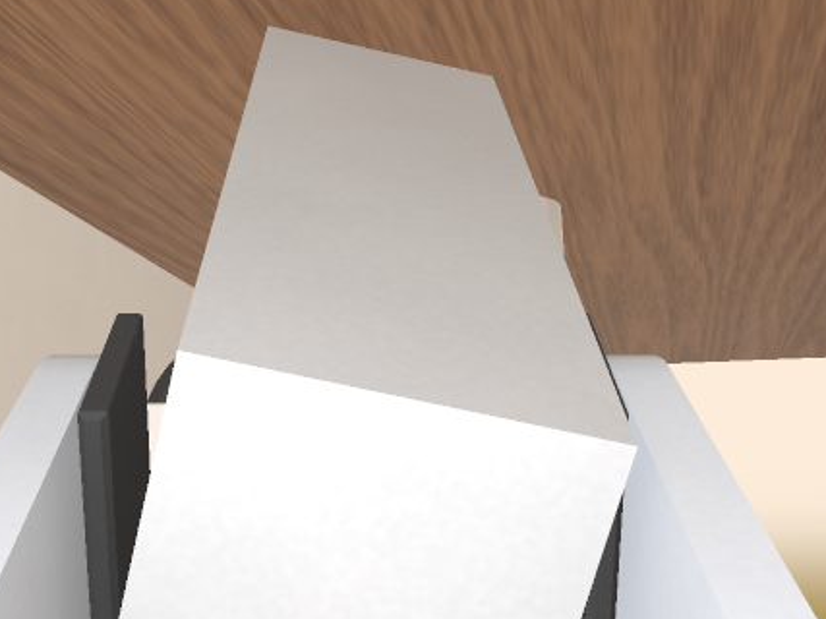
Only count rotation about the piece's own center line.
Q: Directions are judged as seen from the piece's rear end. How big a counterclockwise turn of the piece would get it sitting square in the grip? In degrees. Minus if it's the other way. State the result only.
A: 13
